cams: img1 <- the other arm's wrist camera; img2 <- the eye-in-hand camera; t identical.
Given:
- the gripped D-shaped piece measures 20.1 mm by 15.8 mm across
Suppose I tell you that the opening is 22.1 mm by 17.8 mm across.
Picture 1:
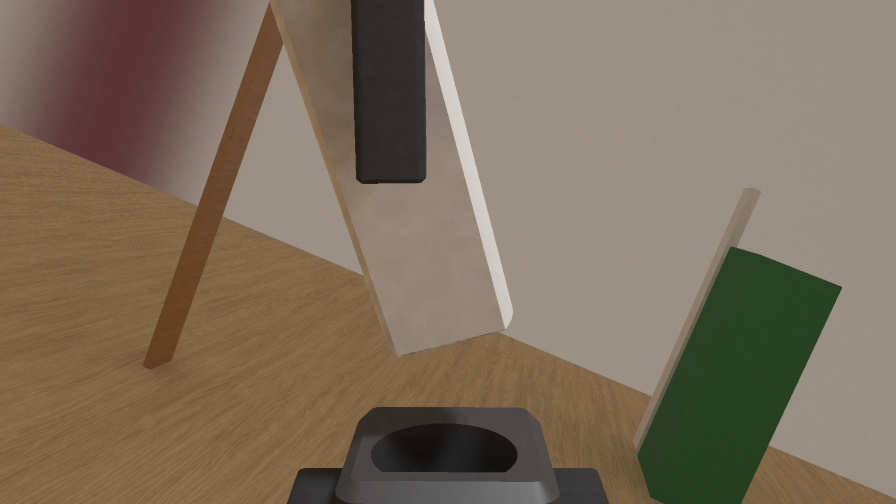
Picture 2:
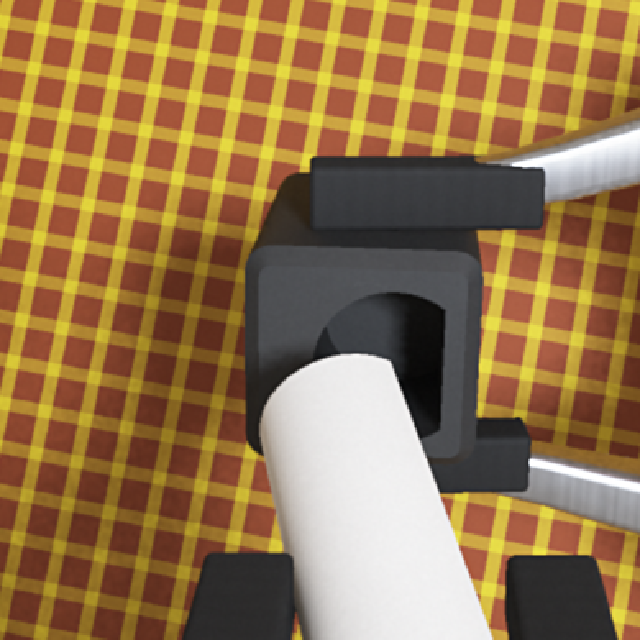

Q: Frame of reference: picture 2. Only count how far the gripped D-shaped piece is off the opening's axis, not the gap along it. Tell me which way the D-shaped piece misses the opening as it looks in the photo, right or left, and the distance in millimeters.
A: Left, 6.0 millimeters

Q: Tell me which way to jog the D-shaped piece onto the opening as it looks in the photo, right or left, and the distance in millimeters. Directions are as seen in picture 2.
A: Right, 6.0 millimeters

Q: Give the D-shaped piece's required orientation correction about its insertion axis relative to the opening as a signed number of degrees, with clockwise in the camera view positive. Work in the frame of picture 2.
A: 2°

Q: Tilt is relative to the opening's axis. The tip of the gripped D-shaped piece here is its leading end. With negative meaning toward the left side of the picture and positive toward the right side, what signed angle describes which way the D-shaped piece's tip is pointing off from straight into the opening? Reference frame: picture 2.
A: -16°

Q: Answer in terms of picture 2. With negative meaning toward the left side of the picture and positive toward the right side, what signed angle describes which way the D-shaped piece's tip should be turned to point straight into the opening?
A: +16°

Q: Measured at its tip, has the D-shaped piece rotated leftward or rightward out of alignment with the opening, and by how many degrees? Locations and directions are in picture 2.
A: Leftward, 16°

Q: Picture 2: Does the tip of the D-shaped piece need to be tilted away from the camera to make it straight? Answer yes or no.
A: yes

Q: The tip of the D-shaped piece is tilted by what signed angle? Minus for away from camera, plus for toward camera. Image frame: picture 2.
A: +14°

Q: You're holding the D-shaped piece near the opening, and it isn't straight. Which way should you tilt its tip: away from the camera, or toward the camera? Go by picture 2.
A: away
